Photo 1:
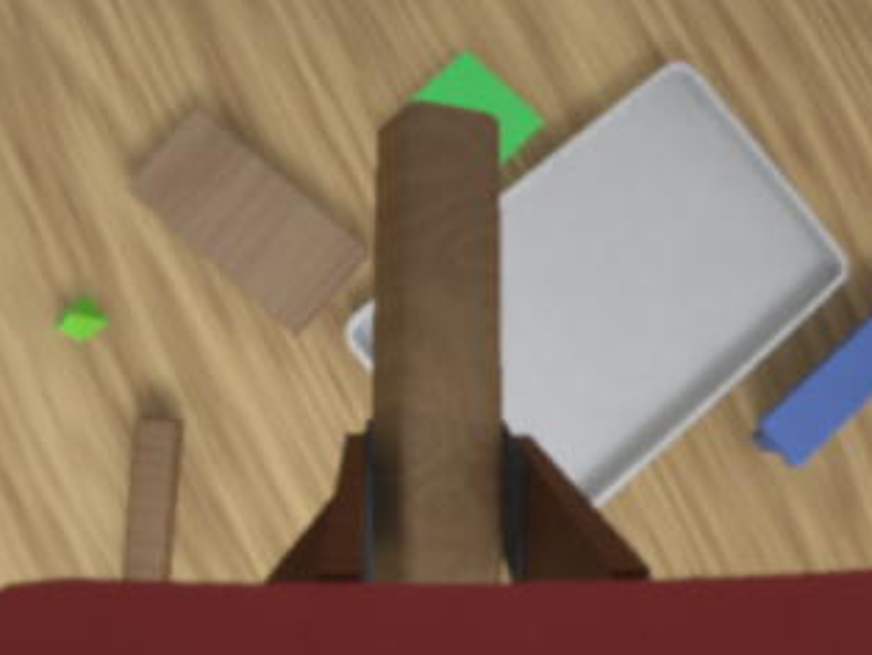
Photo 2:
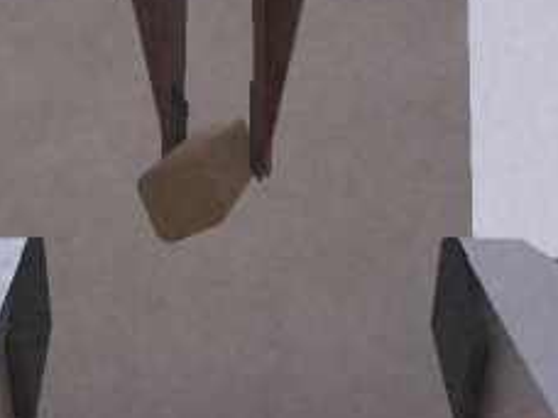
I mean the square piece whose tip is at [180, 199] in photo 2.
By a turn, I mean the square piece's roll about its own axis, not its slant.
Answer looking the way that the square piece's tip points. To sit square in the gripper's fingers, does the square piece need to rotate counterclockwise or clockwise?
counterclockwise

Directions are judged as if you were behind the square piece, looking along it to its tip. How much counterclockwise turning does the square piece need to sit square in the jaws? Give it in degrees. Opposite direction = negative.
20

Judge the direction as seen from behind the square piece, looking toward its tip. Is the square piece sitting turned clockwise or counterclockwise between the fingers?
clockwise
